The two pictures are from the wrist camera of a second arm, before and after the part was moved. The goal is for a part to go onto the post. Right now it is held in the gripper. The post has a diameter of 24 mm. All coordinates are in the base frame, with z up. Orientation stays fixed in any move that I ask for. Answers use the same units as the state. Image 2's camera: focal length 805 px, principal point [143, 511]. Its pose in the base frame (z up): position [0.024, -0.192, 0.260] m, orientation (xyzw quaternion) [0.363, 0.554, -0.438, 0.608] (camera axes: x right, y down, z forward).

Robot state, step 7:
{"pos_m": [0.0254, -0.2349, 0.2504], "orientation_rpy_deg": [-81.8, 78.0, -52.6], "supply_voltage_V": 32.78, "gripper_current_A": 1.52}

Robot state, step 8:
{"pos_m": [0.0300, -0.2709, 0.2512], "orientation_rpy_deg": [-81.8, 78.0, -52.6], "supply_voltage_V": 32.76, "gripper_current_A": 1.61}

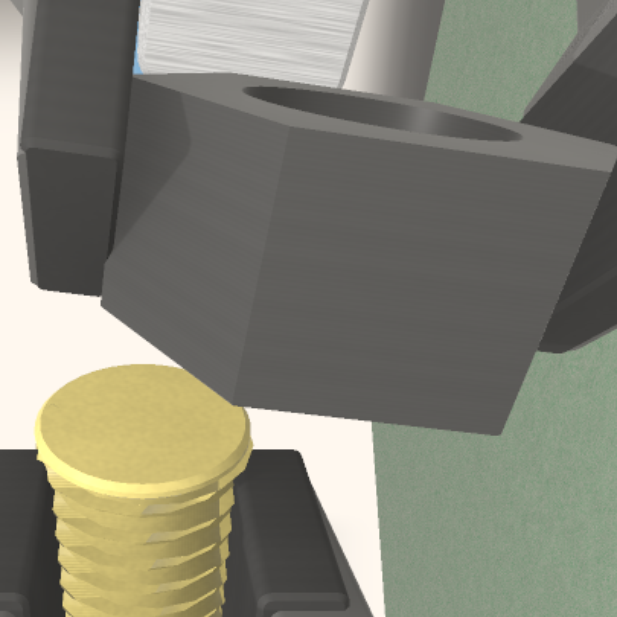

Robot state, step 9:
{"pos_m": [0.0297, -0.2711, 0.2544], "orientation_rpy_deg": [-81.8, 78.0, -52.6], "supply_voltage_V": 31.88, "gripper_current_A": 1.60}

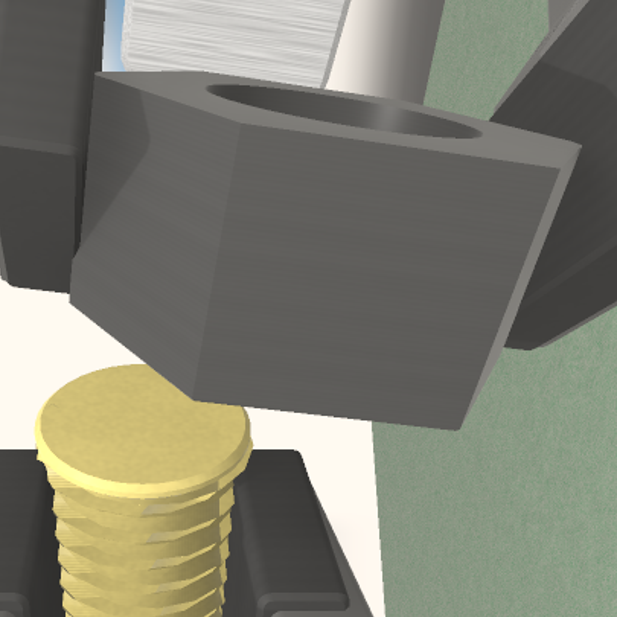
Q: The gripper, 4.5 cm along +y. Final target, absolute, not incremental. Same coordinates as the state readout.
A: [0.0297, -0.2261, 0.2544]
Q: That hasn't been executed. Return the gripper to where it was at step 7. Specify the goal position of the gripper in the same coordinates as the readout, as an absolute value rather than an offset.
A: [0.0254, -0.2349, 0.2504]
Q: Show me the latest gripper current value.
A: 1.60 A
